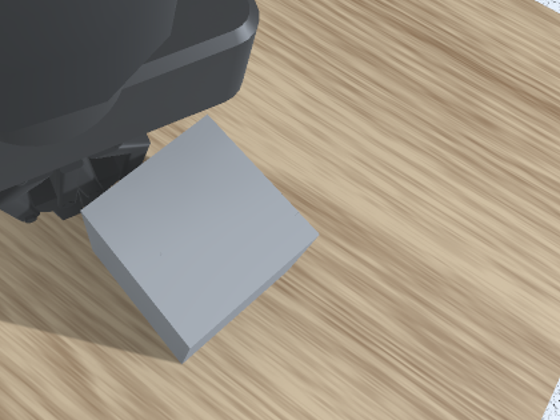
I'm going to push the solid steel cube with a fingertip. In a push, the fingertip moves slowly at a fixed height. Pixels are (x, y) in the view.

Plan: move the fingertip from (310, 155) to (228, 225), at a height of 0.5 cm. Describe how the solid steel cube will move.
It slides along with almost no turn.
